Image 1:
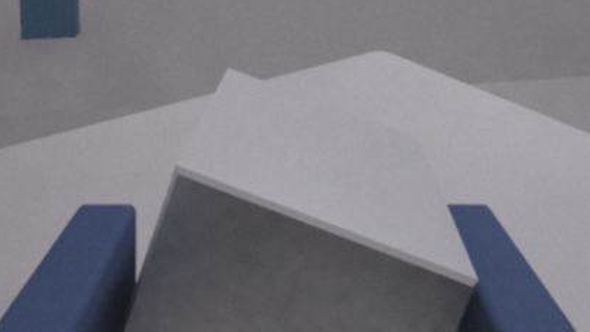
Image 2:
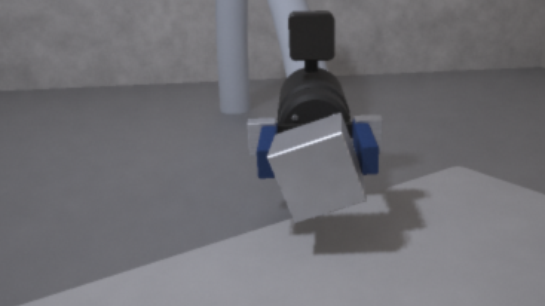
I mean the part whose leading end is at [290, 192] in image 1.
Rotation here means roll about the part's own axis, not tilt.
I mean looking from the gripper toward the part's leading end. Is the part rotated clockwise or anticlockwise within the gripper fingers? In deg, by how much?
19° clockwise

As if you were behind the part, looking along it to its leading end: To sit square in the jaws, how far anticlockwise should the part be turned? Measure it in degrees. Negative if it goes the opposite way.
19

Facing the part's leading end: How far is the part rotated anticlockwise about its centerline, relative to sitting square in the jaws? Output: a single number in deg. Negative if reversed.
19

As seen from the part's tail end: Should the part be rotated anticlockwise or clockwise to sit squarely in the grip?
Anticlockwise

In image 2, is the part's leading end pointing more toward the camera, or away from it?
Toward
